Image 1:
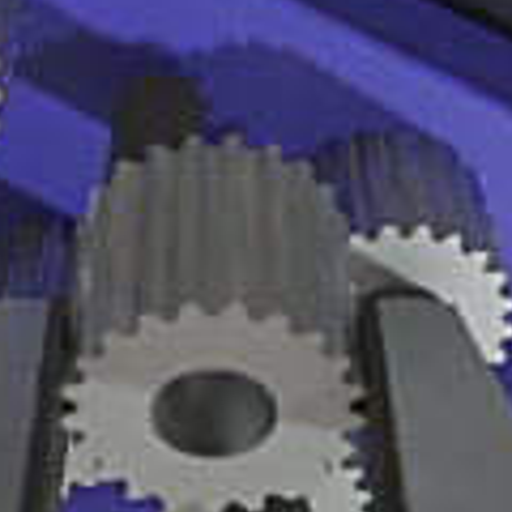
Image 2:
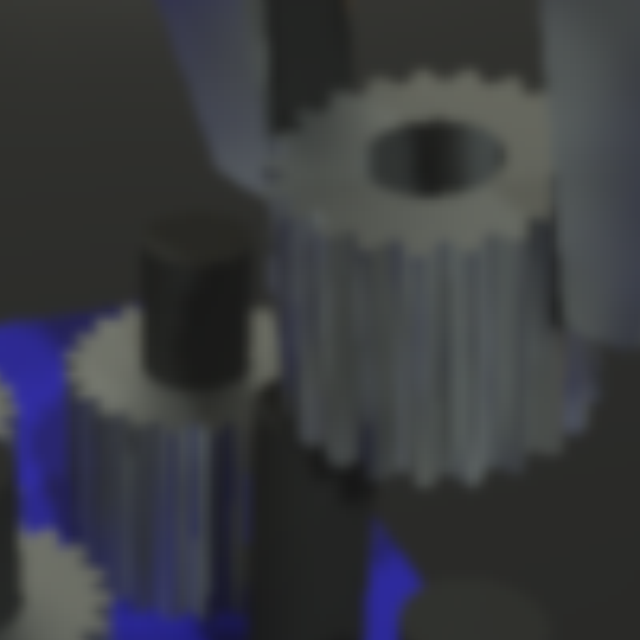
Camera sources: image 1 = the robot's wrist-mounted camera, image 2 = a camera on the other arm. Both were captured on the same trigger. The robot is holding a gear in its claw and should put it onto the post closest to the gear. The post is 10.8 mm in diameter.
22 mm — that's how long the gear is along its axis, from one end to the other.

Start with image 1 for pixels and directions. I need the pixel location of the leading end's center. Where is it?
[213, 239]

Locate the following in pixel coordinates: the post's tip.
[141, 283]

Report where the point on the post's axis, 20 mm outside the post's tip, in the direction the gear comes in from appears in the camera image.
[128, 413]

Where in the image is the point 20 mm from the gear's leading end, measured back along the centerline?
[213, 394]

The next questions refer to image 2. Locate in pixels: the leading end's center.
[436, 385]

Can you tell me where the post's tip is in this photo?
[316, 403]

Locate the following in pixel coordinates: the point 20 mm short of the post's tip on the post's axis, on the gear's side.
[326, 189]

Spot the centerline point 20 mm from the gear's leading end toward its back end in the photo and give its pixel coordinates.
[433, 182]

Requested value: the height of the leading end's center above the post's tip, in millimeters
2.0 mm

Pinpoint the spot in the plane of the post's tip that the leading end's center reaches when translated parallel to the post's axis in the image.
[435, 406]

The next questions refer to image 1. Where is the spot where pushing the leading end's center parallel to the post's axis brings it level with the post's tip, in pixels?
[213, 228]

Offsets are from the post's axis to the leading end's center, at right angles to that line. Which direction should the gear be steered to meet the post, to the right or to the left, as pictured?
It should be steered to the left.

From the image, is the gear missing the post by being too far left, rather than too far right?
No

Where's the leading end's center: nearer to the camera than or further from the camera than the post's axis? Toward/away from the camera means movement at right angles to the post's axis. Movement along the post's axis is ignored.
Nearer

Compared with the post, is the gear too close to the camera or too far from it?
Too close

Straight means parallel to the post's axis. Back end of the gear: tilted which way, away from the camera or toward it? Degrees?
Away from the camera, 8°

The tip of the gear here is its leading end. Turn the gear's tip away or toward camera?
away
